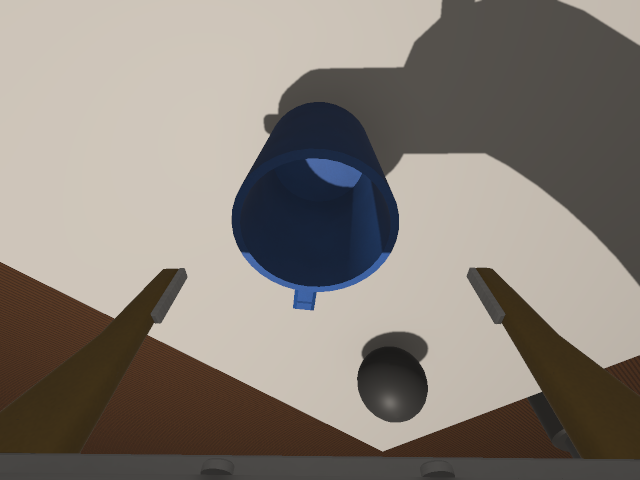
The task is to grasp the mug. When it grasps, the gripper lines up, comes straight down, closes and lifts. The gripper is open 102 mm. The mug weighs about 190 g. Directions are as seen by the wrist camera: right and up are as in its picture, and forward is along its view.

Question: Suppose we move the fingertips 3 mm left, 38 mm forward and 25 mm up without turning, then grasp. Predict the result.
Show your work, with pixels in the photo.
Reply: Open fingertips: [215, 213] and [423, 212]
Their height above the table: 69 mm
Way in: clear.
The fingers overlap it by 24 mm from their tips.
Width at the pads: 67 mm
Once gripped, the pads press on it about 10° from head-on.
Weight: about 190 g
Center of mass: [316, 192], 2 mm horizontally from the middle of where it's gripped
The pads can hold that.
Answer: It's held firmly, and lifts cleanly.
